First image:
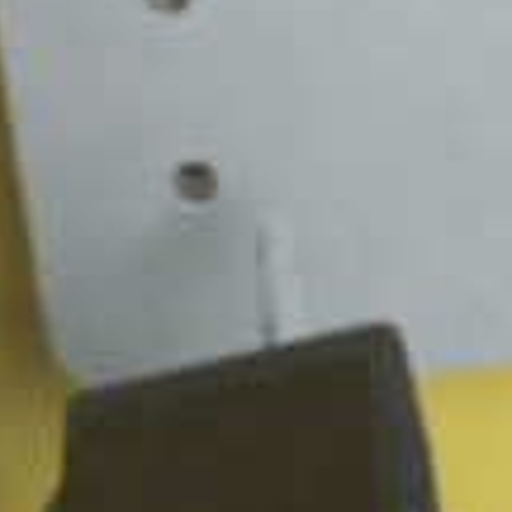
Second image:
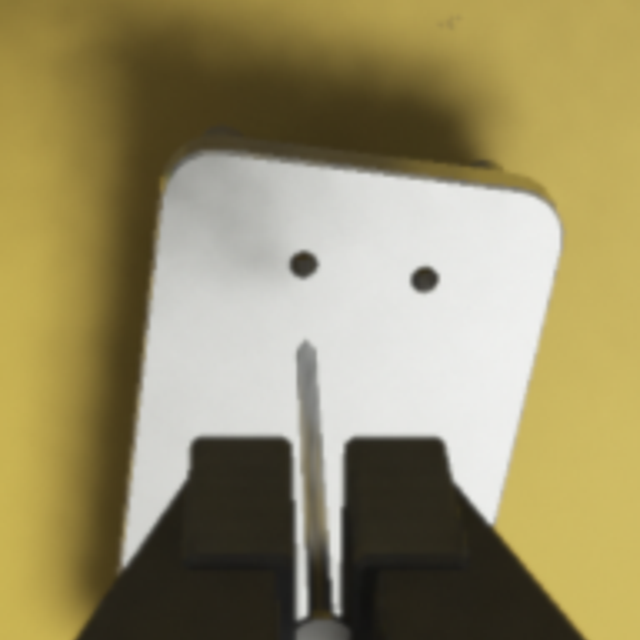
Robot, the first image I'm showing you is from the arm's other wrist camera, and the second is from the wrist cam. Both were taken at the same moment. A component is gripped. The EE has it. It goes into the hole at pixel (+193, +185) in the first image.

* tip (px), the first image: (274, 213)
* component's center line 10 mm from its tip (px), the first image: (280, 296)
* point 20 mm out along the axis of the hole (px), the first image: (193, 349)
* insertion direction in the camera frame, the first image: [0.00, -0.53, 0.85]
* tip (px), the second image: (305, 339)
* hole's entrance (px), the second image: (303, 264)
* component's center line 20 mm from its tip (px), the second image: (311, 446)
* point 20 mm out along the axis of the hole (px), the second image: (310, 359)
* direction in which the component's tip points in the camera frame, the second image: [0.00, -0.53, 0.85]
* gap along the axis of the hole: 6 mm
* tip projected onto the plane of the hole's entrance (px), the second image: (303, 310)
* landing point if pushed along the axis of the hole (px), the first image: (271, 164)

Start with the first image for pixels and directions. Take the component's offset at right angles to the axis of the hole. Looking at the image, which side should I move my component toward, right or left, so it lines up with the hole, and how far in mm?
Left, 4 mm

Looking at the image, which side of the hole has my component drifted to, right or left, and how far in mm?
Right, 4 mm

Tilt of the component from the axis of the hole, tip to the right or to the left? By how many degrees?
0°

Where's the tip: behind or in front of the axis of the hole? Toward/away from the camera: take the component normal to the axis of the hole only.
in front

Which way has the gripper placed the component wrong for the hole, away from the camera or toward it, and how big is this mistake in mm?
Toward the camera, 1 mm.
